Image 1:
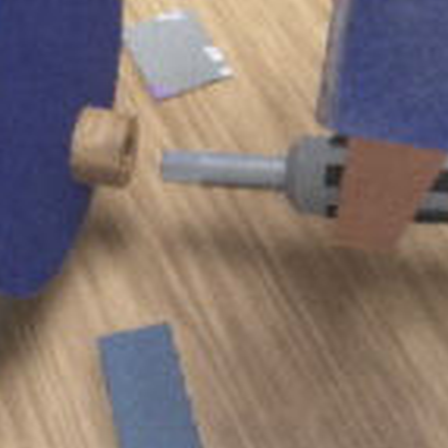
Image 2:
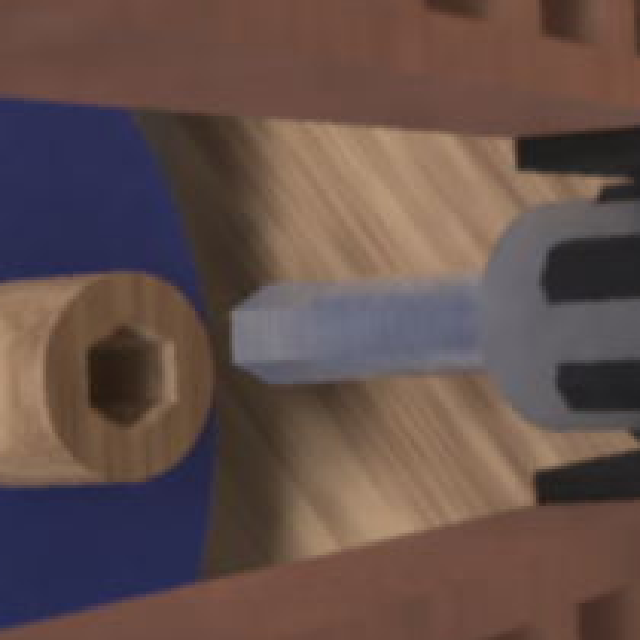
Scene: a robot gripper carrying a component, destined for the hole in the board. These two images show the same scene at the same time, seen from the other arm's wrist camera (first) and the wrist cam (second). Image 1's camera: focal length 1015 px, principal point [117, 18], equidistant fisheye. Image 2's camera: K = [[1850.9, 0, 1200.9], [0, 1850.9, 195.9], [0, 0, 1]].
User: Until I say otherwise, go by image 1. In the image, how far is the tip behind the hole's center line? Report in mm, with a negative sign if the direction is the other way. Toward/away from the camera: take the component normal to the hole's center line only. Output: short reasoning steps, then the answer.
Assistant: Image 1: tip at [164, 165], hole at [129, 152]
Image 2: tip at [265, 334], hole at [132, 376]
Let g be the gap along the axis, d the offset away from image 1's camera, and s the offset downward in image 1
s ≈ 2.0 mm
In image 1 it looks 9.1 mm out along the axis: 0.97 g + 0.22 d = 9.1
In image 2 it looks -2.9 mm across the axis (down is positive): -0.62 d + 0.79 s = -2.9
Solving: g = 7.7 mm, d = 7.2 mm
So: 7.2
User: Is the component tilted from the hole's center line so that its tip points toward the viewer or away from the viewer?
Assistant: away
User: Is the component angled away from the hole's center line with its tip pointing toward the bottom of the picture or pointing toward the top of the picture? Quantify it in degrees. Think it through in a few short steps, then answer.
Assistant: Tip at [164, 165]
30 mm back along its center line: [285, 173]
If it were straight, that would be at [286, 183]
The difference has a component of 10.0 px toward the top of the picture
At about 4.24 px/mm, that's 10.0 / 4.24 = 2.4 mm
Its back end leans asin(2.4 / 30) = 5° that way, so its tip points toward the bottom of the picture
So: down, 5 degrees
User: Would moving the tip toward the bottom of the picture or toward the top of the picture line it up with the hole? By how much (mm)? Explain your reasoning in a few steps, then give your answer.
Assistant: Tip at [164, 165], hole at [129, 152]
Gap along the axis ≈ 7.6 mm
Pushed straight in, it lands at [134, 161]
Its miss has a component of 8.3 px toward the bottom of the picture
Scale that way ≈ 4.15 px/mm
Offset = 8.3 / 4.15 = 2.0 mm
So: up, 2.0 mm
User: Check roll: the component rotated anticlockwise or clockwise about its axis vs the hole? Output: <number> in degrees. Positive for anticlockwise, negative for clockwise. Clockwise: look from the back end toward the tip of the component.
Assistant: 0
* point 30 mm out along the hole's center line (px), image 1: [253, 170]
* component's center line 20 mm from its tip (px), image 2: [435, 324]
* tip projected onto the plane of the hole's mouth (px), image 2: [194, 339]
